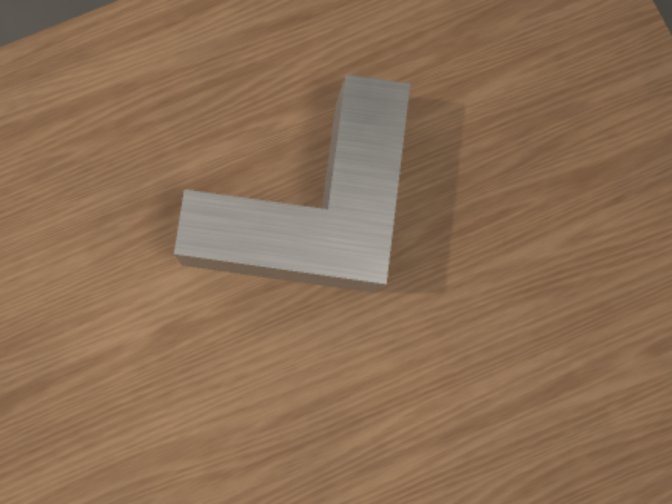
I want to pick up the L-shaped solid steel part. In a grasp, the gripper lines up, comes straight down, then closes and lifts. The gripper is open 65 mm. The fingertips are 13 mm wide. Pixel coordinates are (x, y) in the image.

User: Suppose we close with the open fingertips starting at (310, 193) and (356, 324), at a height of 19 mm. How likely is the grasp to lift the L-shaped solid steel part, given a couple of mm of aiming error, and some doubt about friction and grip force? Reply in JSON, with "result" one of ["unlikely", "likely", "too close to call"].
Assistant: {"result": "too close to call"}
